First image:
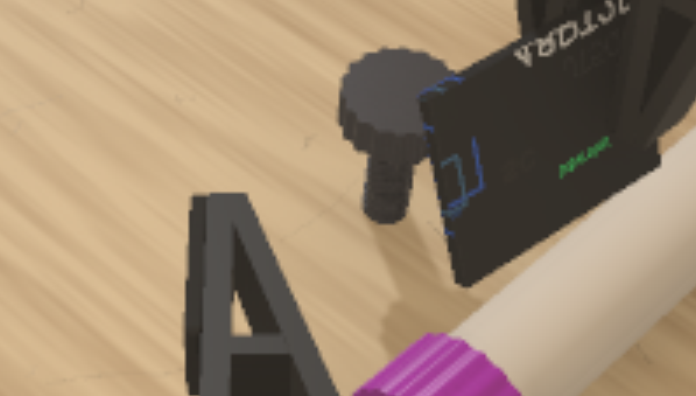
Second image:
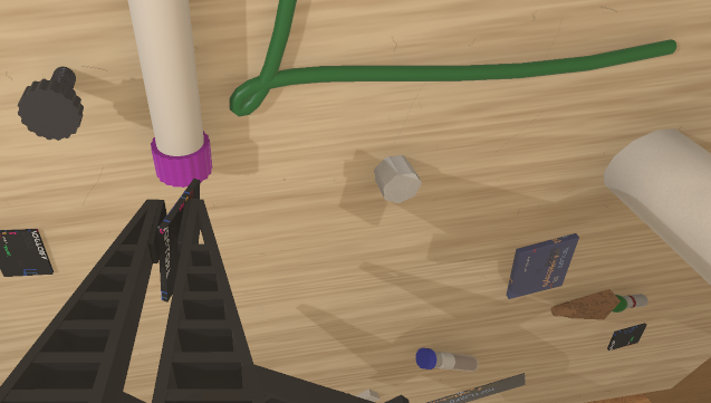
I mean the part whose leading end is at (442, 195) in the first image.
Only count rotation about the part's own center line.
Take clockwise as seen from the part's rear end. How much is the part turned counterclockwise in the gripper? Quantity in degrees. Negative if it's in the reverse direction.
-18

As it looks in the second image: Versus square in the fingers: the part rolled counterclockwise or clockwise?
Clockwise

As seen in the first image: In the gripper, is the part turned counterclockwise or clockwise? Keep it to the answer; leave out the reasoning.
Counterclockwise
